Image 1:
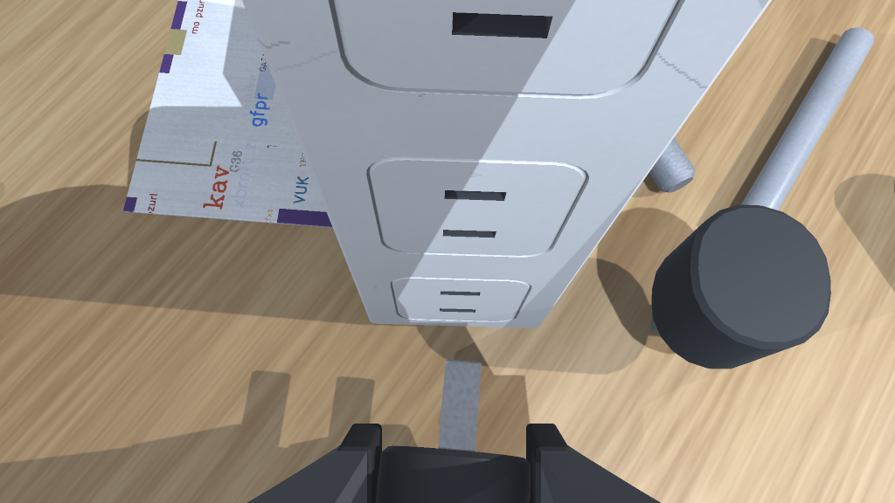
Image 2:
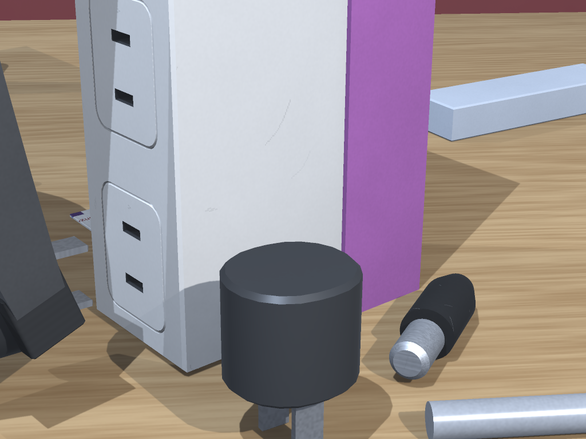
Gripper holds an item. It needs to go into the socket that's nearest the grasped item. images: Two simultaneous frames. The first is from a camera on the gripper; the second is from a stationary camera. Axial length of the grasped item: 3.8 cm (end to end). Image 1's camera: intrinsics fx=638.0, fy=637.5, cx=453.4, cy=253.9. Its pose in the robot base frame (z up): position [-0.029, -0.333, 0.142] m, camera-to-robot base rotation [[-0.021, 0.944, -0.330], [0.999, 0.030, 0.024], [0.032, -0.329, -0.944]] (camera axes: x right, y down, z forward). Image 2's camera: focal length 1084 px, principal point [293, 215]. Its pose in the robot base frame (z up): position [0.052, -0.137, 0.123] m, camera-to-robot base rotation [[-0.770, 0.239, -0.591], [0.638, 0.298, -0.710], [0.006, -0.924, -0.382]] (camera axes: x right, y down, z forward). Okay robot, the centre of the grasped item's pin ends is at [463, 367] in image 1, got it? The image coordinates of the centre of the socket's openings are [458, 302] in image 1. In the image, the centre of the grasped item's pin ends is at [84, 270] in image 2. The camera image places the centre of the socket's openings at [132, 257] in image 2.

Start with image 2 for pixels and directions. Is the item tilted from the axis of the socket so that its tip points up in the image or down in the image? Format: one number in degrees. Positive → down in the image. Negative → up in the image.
2
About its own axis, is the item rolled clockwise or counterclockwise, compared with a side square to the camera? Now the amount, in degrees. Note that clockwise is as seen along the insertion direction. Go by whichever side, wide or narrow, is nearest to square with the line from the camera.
Clockwise, 25°
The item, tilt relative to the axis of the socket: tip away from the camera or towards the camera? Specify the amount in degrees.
Towards, 3°
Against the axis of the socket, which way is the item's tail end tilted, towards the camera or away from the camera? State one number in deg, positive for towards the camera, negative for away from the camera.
-3
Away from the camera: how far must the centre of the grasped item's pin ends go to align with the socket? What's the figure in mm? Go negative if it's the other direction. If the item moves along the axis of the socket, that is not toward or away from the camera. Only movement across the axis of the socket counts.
1.3
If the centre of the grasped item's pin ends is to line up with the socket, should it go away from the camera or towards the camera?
Away
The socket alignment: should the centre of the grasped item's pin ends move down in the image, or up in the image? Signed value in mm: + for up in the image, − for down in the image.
-0.2
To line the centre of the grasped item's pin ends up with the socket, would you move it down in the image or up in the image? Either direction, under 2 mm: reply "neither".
neither
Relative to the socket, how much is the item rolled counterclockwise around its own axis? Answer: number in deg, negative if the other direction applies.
2
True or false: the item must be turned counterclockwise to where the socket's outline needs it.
False
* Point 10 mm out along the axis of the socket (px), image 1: [457, 353]
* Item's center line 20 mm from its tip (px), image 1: [454, 481]
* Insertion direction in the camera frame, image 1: [0.02, -0.94, 0.33]
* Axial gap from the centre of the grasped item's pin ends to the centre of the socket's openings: 12.6 mm
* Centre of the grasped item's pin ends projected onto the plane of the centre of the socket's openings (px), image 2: [135, 255]
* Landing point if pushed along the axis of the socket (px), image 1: [464, 301]
